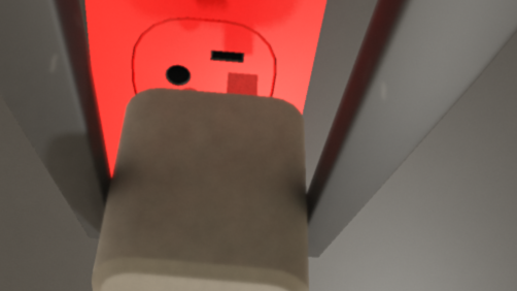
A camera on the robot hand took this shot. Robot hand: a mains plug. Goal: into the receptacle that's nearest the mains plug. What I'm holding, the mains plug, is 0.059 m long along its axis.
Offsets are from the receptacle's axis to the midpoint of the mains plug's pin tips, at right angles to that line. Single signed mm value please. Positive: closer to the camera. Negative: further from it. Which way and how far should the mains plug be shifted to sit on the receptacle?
-4
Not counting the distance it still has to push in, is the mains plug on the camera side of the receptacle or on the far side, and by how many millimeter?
On the camera side, 4 mm.
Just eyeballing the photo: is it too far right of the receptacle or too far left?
It's too far right.
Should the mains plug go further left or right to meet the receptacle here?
left
